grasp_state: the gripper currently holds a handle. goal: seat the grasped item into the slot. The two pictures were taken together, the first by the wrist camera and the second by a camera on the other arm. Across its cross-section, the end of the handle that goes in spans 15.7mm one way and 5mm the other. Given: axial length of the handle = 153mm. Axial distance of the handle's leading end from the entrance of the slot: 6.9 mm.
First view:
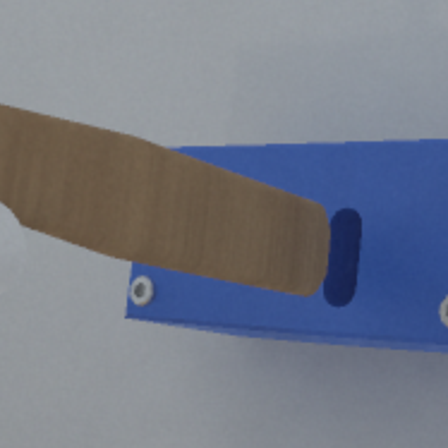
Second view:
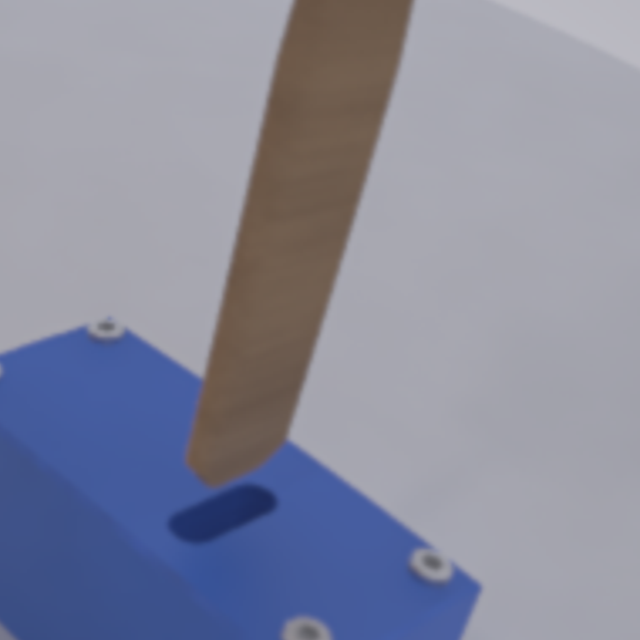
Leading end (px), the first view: (320,252)
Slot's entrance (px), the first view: (342,257)
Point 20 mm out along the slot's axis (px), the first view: (275,238)
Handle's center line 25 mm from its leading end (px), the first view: (245,231)
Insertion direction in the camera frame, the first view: [0.53, 0.26, 0.81]
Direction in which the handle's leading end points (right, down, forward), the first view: [0.43, 0.25, 0.87]
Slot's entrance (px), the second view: (223,512)
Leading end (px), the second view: (230,471)
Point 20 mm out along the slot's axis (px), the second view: (246,384)
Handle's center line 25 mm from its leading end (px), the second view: (274,310)
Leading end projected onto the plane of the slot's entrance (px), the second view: (223,512)
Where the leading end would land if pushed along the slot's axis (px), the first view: (342,258)

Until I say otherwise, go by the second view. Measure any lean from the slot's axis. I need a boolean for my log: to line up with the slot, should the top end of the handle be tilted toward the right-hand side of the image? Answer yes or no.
no

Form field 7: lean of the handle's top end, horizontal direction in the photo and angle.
Right, 4°

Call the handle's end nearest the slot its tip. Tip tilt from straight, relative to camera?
5° away from the camera.

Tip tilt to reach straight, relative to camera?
5° toward the camera.
